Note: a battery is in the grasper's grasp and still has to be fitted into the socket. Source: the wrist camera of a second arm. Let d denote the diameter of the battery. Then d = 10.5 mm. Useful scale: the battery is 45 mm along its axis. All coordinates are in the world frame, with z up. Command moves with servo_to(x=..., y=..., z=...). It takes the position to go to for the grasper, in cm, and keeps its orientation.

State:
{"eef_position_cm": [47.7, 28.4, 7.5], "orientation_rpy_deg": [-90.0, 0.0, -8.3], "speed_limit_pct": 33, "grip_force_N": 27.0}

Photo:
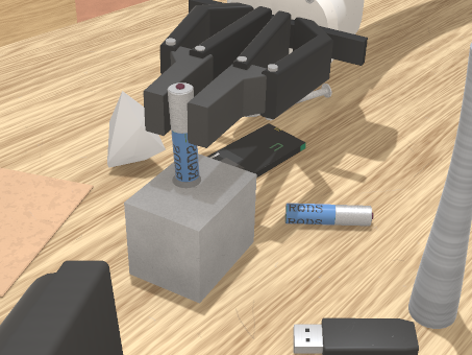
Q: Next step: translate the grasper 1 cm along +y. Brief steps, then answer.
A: Now at [47.7, 28.4, 7.5]
Move by [0.0, 1.0, 0.0]
x: 47.7 + 0.0 = 47.7
y: 28.4 + 1.0 = 29.4
z: 7.5 + 0.0 = 7.5
Answer: servo_to(x=47.7, y=29.4, z=7.5)
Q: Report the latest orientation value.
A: [-90.0, 0.0, -8.3]
